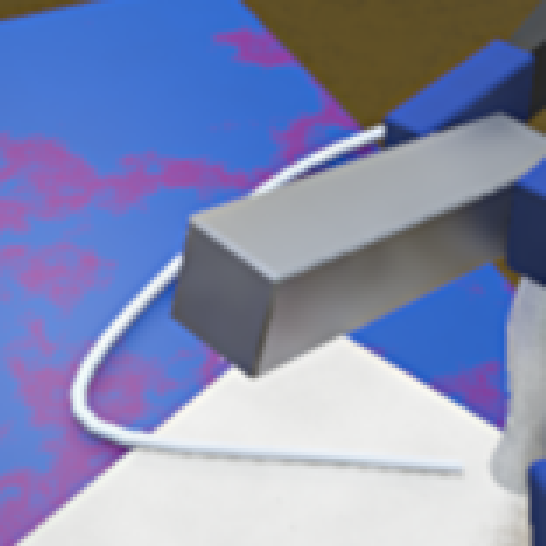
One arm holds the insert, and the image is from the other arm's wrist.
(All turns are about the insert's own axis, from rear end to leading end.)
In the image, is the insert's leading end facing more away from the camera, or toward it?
Toward
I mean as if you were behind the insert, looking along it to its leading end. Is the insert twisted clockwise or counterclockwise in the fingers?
Counterclockwise
